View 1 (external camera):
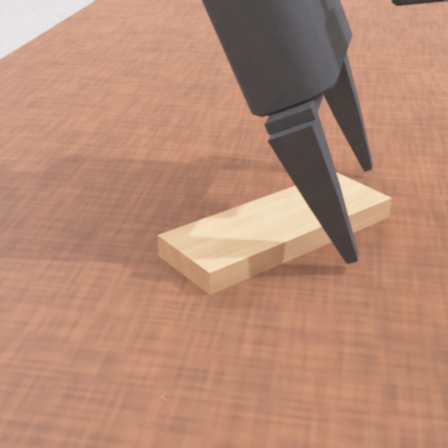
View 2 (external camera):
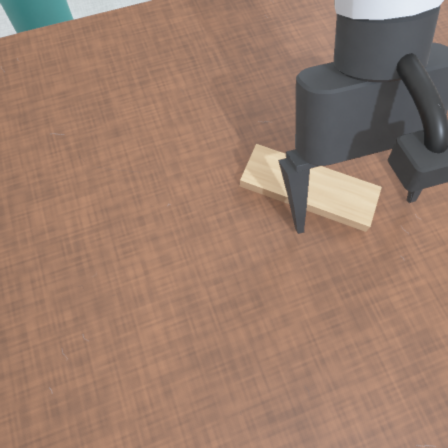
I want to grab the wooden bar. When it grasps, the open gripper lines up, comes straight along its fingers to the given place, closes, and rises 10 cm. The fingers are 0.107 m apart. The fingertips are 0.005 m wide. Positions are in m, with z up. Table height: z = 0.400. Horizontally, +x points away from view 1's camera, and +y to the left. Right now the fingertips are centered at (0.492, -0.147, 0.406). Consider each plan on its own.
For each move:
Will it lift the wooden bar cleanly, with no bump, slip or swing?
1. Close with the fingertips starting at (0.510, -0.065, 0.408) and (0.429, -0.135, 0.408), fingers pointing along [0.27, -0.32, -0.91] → Yes.
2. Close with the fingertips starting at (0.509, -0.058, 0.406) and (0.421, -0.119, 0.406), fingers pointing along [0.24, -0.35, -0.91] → Yes.
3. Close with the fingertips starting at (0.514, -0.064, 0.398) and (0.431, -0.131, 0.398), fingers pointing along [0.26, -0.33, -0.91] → No.
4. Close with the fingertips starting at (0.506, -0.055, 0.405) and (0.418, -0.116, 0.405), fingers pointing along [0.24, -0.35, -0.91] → Yes.
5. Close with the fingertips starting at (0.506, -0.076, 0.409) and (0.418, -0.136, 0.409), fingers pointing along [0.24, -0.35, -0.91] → Yes.
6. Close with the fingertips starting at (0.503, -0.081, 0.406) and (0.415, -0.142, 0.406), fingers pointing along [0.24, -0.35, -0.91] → Yes.
